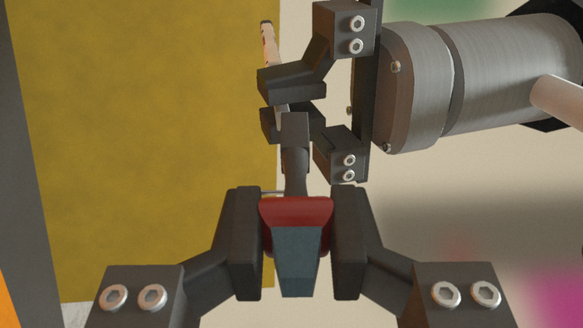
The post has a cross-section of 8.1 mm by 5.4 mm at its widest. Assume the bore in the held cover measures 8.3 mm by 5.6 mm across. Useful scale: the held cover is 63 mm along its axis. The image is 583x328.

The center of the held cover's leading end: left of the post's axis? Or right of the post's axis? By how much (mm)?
4 mm right

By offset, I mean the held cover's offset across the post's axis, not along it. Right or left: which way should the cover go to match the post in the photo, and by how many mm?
Left, 4 mm

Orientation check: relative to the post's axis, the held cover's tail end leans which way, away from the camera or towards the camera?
Away

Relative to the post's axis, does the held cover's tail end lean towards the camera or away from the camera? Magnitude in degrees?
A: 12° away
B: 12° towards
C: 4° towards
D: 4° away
A

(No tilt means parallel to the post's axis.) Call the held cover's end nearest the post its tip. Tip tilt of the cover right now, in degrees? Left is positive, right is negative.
-7°

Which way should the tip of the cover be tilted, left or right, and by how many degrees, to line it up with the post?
Left, 7 degrees

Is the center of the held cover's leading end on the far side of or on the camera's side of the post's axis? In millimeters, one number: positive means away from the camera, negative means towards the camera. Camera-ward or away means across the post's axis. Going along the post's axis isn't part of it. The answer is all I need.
-2

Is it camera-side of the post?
Yes.

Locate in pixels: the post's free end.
(283, 121)

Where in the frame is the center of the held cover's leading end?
(294, 125)

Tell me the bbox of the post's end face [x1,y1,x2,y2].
[276, 110, 290, 131]

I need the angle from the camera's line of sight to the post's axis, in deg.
26

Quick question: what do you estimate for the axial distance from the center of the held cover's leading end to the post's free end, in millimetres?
9

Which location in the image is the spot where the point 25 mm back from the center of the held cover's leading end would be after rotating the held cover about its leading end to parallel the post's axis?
(303, 160)

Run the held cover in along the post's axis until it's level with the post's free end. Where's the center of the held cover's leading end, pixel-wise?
(292, 114)
